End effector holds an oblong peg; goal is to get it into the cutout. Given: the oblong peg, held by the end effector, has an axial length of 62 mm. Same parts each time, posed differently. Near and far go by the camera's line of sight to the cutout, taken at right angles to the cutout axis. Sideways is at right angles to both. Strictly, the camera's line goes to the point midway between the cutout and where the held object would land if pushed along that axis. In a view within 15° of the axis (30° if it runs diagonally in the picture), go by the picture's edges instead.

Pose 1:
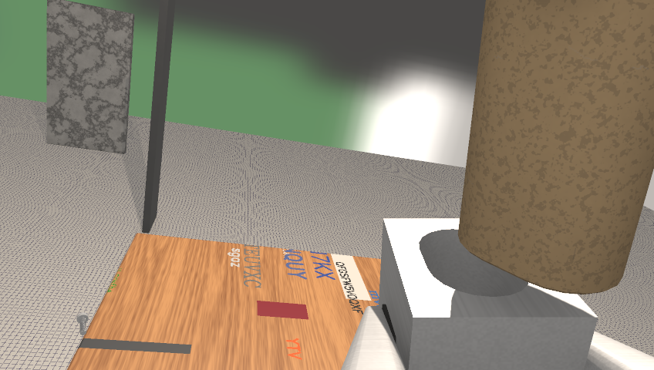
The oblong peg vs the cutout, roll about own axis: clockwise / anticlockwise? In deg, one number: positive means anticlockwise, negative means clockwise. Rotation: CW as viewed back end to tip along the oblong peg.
37.0
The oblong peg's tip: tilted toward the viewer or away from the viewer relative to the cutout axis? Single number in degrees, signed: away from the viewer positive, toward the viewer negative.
1.1
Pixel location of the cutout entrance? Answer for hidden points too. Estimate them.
[470, 258]
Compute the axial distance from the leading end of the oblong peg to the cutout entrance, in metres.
0.0082 m

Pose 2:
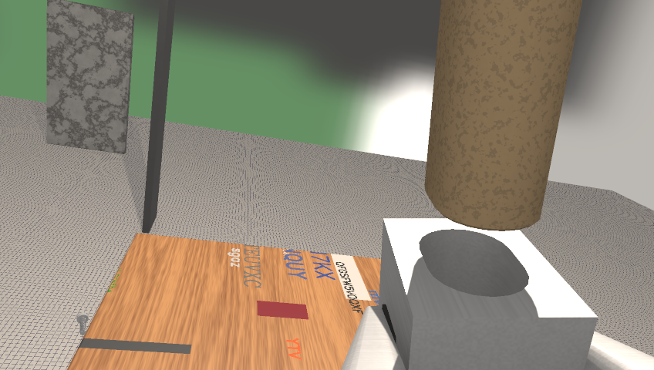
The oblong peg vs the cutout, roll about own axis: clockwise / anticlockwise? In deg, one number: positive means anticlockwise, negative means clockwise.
0.0
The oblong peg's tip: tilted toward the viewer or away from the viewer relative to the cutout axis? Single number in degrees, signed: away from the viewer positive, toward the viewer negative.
0.0
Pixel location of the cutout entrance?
[470, 258]
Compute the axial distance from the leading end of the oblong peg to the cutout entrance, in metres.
0.0121 m
